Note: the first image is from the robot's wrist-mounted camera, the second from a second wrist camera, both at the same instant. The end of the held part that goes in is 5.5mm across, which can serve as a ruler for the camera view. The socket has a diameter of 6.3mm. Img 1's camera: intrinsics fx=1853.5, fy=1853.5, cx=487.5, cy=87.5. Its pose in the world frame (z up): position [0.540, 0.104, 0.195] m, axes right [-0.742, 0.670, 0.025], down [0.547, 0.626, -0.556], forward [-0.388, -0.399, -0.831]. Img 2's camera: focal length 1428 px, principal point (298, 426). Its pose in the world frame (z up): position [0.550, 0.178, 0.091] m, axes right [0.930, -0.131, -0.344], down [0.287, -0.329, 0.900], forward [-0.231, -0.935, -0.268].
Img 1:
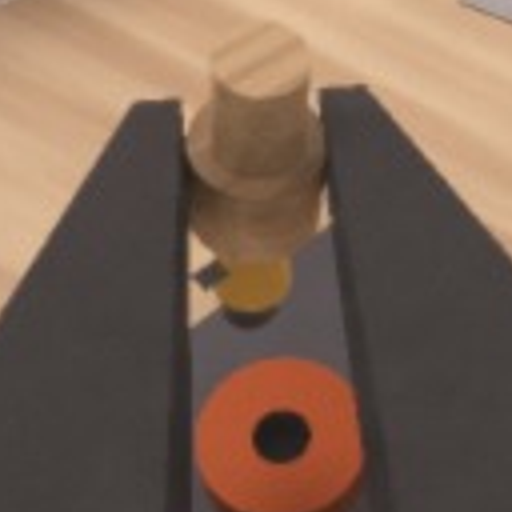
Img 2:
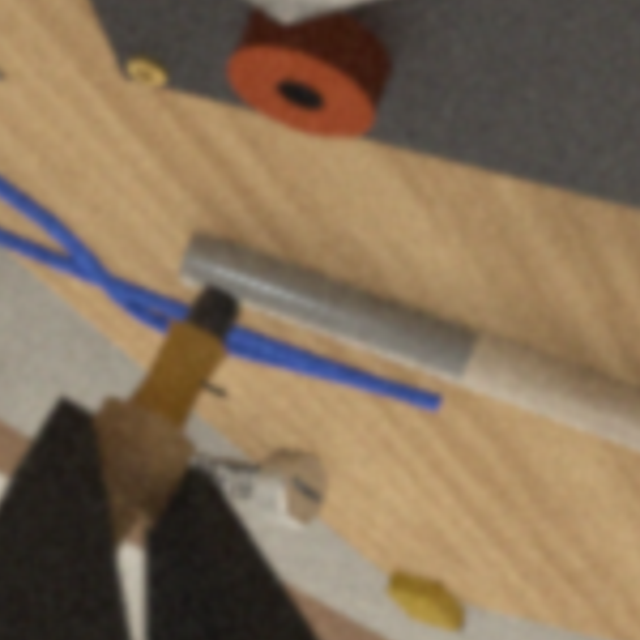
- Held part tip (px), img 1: (248, 309)
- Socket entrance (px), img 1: (281, 436)
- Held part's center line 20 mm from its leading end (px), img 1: (254, 188)
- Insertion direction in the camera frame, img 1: [-0.02, 0.56, 0.83]
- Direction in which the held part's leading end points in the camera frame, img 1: [-0.13, 0.61, 0.78]
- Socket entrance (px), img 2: (300, 95)
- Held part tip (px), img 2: (224, 295)
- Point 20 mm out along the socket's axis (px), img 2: (239, 242)
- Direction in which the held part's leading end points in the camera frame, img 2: [0.46, -0.85, 0.25]
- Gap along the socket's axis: 25.8 mm
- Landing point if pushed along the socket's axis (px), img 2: (301, 105)
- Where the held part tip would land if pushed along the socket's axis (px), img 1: (268, 420)
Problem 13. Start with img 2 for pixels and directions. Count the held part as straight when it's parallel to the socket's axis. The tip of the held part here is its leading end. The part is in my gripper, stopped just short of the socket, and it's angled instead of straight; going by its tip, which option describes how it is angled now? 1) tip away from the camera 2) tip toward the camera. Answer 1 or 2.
2
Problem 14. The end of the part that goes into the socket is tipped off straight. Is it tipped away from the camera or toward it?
toward
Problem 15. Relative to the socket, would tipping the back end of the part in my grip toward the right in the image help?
Yes
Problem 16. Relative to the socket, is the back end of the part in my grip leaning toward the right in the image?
No
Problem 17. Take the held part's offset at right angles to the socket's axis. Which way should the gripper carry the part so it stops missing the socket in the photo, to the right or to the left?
It should carry it to the left.
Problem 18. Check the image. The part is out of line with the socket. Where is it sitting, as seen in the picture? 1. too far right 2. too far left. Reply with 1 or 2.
1
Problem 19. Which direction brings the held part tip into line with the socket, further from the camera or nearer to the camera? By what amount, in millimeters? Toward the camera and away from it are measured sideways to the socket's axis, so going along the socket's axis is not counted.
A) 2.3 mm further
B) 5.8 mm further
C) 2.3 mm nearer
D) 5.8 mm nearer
C
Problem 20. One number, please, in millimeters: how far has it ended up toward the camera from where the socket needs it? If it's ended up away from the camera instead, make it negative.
-2.3 mm
